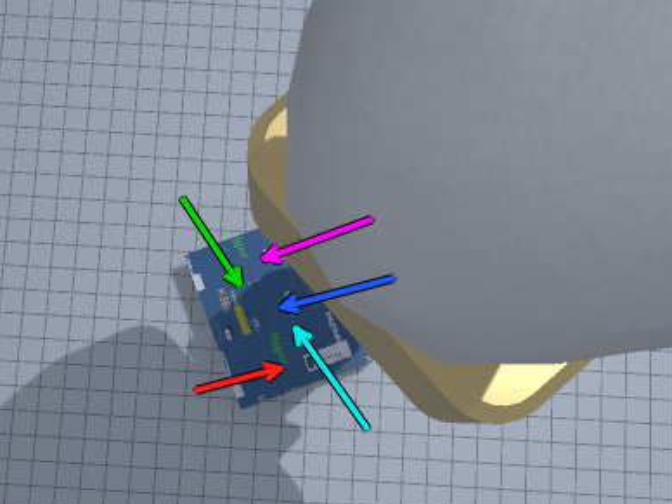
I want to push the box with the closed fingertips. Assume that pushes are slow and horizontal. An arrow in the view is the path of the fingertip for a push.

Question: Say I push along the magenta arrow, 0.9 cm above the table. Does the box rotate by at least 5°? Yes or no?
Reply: Yes
